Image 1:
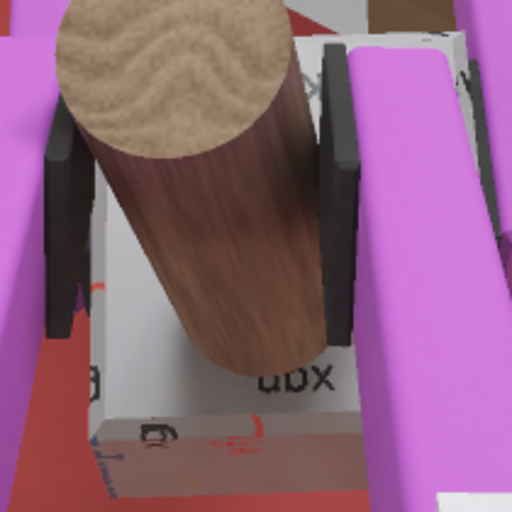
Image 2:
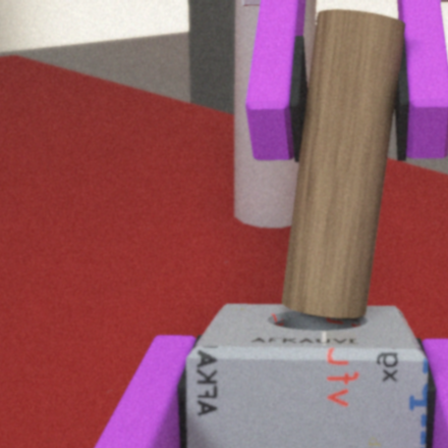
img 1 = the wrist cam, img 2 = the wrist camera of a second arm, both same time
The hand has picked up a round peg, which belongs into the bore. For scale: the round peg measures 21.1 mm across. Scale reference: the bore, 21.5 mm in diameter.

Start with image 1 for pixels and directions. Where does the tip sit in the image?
[263, 289]
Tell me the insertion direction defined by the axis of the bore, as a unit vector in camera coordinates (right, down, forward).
[0.02, 0.51, 0.86]
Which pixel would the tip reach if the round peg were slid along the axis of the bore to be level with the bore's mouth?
[263, 294]
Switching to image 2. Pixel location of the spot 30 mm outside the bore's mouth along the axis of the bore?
[319, 195]
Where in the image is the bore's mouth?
[317, 319]
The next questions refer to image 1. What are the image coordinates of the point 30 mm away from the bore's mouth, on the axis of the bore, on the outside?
[275, 167]
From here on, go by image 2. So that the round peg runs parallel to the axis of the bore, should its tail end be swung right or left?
Left
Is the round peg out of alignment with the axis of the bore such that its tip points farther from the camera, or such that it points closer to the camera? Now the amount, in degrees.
1° farther
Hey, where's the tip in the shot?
[324, 307]
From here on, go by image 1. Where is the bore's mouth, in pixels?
[274, 256]
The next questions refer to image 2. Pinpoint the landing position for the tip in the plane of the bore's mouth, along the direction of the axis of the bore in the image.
[323, 315]
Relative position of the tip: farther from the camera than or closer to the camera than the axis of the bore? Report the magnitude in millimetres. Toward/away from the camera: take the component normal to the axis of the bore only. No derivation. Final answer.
5 mm farther
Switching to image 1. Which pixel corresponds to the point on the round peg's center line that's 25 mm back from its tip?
[236, 218]
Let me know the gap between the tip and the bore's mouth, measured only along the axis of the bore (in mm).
2
